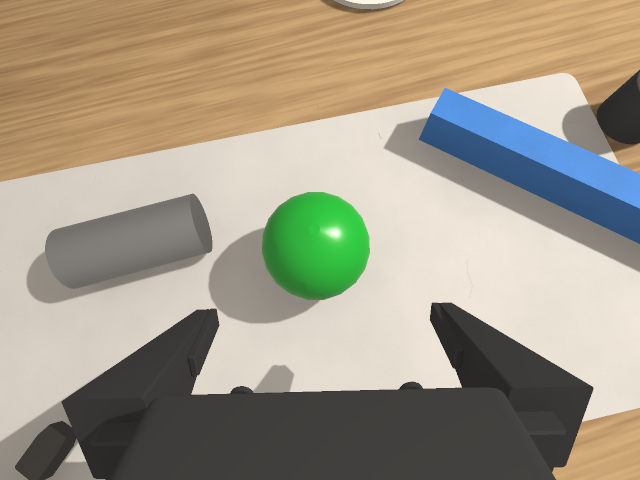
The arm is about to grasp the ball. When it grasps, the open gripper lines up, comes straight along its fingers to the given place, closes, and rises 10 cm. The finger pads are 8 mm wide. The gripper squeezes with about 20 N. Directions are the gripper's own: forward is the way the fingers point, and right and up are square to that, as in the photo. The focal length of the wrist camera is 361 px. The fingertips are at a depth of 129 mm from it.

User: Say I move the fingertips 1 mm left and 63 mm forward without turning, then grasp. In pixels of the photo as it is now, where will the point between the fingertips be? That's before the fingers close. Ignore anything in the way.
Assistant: [319, 243]

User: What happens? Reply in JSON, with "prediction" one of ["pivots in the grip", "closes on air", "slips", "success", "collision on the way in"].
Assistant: {"prediction": "success"}
